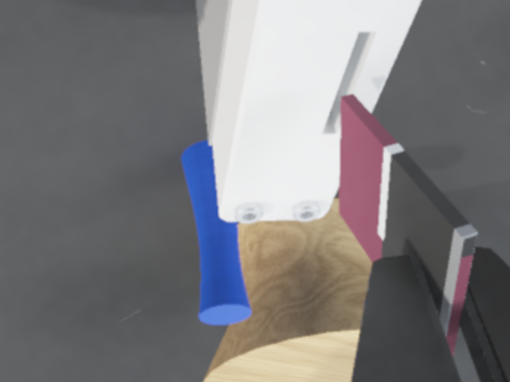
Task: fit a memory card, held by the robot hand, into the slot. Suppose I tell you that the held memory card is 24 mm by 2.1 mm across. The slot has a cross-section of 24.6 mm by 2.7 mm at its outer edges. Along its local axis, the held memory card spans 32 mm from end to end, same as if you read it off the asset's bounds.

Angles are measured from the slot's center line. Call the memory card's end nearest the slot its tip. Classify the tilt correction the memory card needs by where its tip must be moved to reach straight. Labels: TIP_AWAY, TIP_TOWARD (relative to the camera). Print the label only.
TIP_TOWARD

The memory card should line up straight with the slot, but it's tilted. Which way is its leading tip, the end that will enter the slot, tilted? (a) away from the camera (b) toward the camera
a

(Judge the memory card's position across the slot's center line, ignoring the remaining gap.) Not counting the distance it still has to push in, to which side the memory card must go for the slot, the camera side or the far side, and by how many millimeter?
To the camera side, 8.6 mm.

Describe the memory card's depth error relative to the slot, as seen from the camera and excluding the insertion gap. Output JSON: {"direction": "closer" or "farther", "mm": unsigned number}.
{"direction": "farther", "mm": 8.6}

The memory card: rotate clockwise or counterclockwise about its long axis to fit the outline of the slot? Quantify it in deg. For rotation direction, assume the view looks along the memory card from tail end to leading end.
7.4° clockwise

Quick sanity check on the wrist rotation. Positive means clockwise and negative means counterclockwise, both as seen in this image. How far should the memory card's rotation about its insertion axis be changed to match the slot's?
7.4°

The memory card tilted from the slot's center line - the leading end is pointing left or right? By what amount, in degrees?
17.0° left
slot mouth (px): (346, 87)
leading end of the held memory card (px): (344, 155)
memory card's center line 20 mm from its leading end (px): (408, 239)
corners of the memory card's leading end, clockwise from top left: (340, 95), (352, 92), (348, 208), (337, 211)
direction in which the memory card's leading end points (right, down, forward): [-0.32, -0.53, 0.78]
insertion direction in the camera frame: [-0.11, -0.79, 0.60]
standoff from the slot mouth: 6.8 mm
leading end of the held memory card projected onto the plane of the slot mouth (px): (336, 122)
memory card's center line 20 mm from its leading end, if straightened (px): (372, 270)
